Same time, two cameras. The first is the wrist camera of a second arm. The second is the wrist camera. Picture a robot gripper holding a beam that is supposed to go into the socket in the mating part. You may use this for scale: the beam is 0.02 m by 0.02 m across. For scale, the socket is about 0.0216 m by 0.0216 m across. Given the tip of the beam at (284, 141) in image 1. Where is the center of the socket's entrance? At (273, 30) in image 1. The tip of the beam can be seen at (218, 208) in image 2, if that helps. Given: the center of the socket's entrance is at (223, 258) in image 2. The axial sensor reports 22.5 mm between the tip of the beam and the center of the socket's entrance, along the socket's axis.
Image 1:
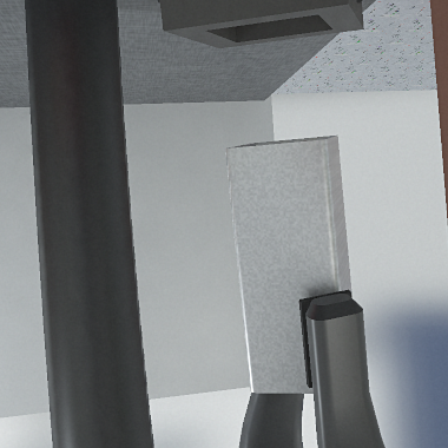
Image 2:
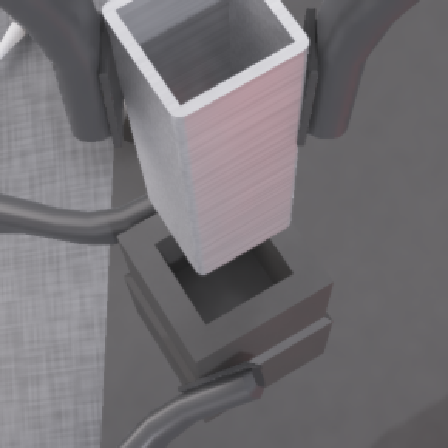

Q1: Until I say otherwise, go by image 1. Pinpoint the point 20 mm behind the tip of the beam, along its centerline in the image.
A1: (293, 237)
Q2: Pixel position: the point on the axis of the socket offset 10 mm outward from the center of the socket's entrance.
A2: (278, 80)
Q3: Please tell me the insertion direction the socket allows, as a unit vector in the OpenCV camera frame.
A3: [-0.10, -0.99, -0.09]
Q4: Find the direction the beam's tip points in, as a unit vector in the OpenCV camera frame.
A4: [-0.10, -0.99, -0.09]
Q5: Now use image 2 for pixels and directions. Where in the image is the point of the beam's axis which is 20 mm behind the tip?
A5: (214, 149)
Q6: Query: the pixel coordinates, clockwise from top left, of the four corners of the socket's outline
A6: (154, 244), (240, 195), (294, 273), (205, 325)
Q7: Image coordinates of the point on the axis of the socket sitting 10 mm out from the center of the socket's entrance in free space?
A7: (221, 238)
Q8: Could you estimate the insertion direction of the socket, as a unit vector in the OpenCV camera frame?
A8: [0.06, 0.26, 0.96]
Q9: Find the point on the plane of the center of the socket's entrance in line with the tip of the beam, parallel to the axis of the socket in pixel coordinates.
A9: (222, 258)
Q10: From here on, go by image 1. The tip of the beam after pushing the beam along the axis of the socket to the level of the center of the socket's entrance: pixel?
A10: (273, 30)
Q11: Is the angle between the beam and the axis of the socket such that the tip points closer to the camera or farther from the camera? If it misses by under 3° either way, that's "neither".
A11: neither
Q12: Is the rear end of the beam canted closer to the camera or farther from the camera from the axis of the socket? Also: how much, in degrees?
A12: 0°
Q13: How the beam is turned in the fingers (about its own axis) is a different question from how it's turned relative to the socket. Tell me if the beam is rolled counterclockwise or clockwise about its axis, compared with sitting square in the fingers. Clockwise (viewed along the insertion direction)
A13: counterclockwise
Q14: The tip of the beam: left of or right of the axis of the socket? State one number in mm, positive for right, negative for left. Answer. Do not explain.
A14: 0.0
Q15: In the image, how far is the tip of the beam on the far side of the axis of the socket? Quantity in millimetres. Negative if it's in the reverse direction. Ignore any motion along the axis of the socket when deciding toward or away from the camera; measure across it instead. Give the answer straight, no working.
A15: -0.1
